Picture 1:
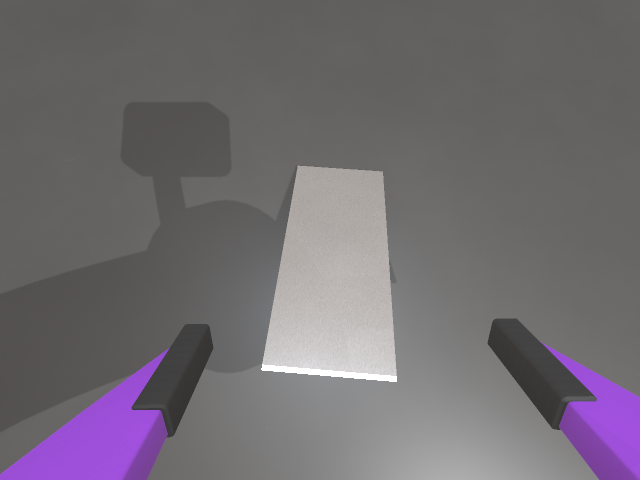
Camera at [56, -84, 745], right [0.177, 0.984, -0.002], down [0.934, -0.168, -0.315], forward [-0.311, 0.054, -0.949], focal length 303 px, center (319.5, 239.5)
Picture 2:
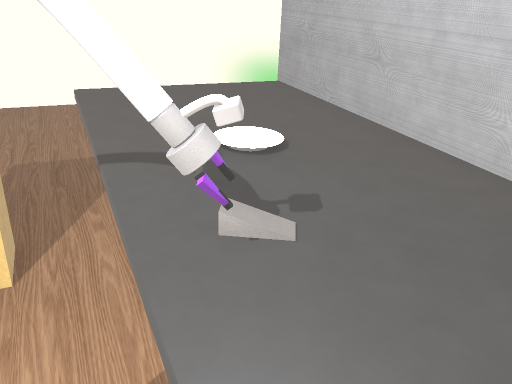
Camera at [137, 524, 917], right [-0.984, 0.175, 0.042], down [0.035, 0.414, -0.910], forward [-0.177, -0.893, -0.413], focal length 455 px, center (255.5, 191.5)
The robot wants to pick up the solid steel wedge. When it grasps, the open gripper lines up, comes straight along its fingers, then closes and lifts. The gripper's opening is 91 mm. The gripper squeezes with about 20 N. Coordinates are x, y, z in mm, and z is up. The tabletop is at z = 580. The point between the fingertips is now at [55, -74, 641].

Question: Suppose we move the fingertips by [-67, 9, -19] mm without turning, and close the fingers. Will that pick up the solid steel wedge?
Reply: No.
